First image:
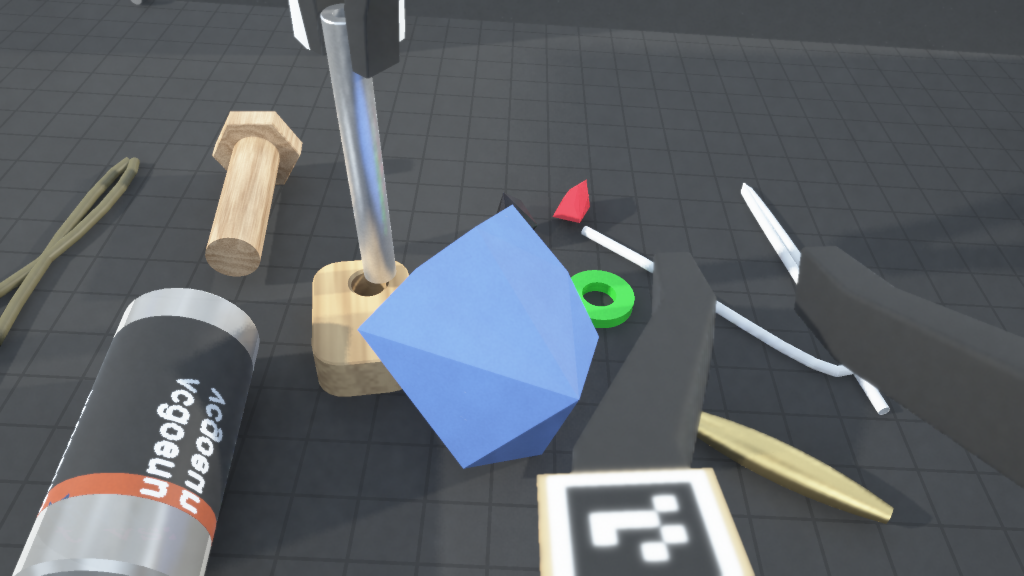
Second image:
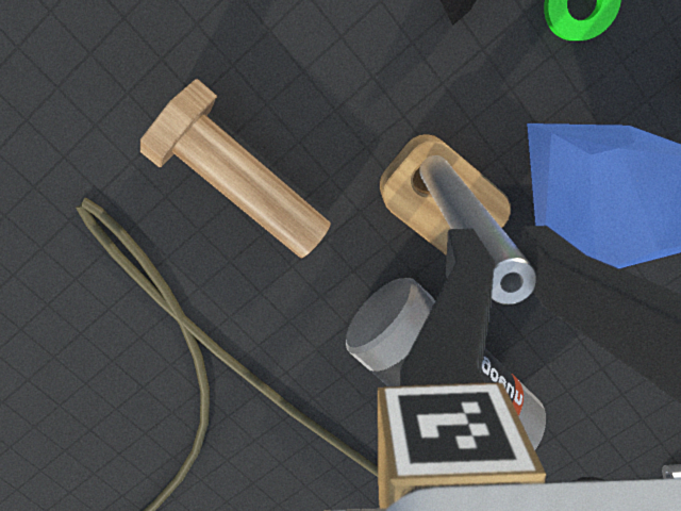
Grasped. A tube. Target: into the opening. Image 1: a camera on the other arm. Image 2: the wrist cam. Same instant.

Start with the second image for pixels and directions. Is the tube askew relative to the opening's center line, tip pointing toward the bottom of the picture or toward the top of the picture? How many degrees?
Up, 3°
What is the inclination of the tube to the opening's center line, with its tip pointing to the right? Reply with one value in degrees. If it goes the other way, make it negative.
0
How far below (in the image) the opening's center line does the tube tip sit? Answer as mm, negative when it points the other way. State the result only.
-5
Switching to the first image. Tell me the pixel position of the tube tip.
[380, 272]
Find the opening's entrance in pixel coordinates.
[368, 282]
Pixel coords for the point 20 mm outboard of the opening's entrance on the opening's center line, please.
[364, 241]
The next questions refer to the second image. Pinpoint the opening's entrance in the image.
[428, 179]
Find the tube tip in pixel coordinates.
[434, 169]
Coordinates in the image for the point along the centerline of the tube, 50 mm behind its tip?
[461, 209]
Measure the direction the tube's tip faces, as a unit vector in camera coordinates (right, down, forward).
[-0.01, -0.40, 0.92]
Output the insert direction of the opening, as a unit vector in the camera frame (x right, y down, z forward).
[-0.01, -0.35, 0.94]
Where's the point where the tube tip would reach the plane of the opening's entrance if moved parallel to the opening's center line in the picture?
[433, 168]
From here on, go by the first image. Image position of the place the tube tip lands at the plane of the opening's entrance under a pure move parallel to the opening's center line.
[380, 277]
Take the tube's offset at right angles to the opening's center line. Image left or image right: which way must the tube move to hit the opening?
Image left
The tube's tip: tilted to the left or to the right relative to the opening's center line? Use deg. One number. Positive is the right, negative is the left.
2
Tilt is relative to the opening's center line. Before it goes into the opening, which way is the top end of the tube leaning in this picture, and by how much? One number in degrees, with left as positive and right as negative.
2°
